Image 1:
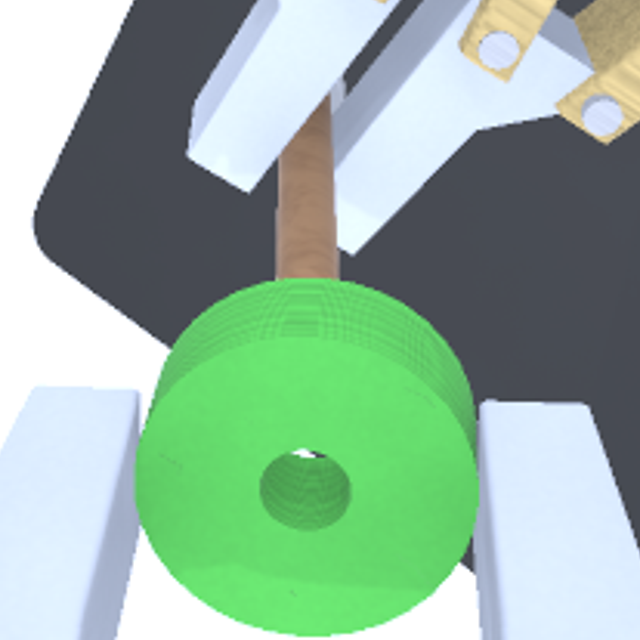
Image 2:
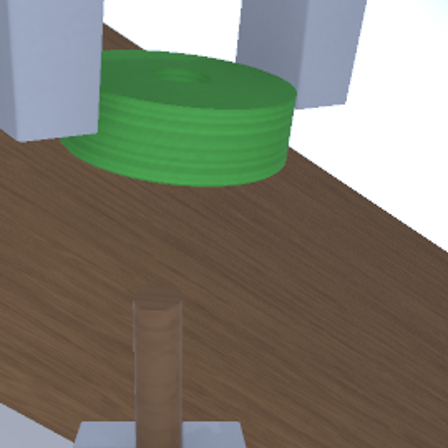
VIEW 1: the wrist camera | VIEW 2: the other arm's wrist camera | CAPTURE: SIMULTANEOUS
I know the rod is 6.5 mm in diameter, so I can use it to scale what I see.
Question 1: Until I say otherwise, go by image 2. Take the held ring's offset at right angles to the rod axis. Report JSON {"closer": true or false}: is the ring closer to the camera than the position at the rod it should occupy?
{"closer": true}
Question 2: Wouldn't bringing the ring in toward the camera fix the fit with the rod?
No
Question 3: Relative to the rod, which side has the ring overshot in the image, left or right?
Right
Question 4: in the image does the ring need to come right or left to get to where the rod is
left
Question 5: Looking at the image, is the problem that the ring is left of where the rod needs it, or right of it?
It's right of it.
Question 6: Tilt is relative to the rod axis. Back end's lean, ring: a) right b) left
a
